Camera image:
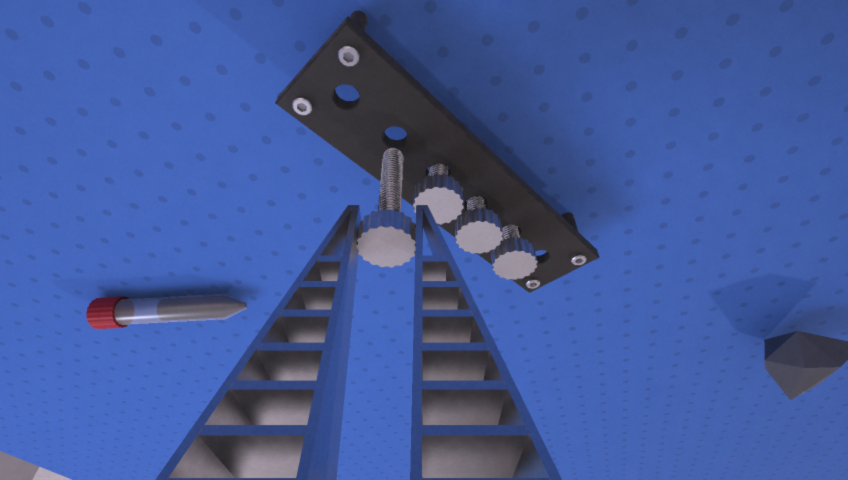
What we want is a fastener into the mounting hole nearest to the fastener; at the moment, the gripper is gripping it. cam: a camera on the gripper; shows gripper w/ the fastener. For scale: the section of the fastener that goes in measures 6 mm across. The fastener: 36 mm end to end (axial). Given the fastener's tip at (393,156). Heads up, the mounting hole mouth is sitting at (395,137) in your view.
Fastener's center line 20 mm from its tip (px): (389,202)
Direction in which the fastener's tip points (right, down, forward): [0.00, -0.72, 0.69]
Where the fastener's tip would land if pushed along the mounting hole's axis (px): (393,150)
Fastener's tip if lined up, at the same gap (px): (394,143)
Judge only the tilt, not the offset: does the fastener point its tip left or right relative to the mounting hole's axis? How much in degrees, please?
1 degree left
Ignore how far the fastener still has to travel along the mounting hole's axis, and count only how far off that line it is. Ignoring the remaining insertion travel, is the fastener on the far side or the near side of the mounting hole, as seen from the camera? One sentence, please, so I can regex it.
It is on the far side.
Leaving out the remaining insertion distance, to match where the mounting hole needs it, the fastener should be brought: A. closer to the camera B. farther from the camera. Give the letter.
A
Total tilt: 1 degree
